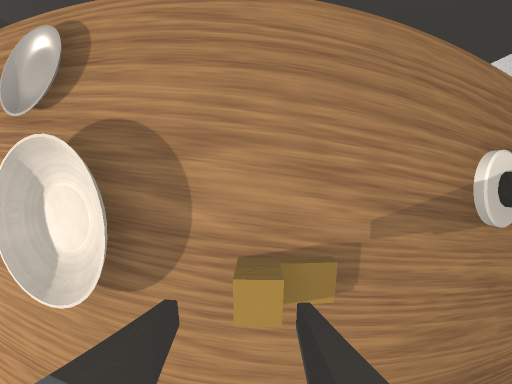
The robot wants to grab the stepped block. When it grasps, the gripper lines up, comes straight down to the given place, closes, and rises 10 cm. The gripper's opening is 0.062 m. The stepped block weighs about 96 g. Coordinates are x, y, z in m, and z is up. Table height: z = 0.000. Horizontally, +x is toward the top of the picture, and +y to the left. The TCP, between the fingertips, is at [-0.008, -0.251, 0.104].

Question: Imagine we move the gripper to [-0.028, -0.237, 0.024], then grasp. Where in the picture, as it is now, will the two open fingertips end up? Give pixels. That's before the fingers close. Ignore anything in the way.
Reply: [189, 287] and [264, 289]

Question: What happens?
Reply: A finger hits the stepped block on the way in.

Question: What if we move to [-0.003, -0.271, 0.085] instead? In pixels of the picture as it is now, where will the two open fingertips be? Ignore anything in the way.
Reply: [219, 291] and [325, 289]

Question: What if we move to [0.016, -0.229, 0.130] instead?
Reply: [112, 284] and [254, 295]

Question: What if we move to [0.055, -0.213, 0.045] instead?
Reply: [146, 187] and [230, 187]

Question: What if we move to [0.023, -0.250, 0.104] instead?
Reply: [171, 256] and [297, 258]
